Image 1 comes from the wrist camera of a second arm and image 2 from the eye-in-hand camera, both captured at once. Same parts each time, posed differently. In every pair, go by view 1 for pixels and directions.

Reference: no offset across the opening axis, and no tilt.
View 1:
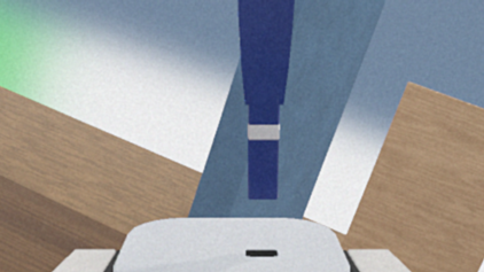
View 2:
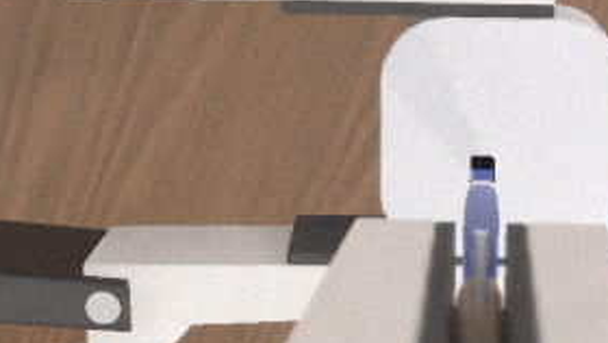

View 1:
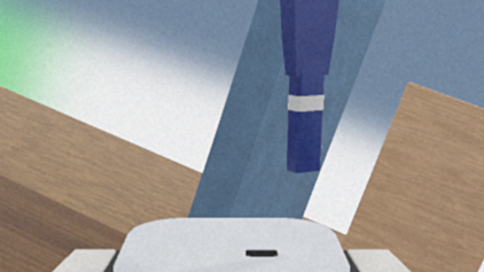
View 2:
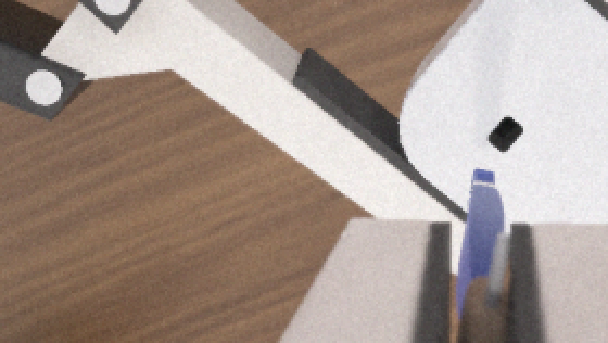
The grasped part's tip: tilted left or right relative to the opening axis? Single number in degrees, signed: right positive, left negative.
0.0
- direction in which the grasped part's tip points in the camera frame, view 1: [0.00, 0.93, 0.38]
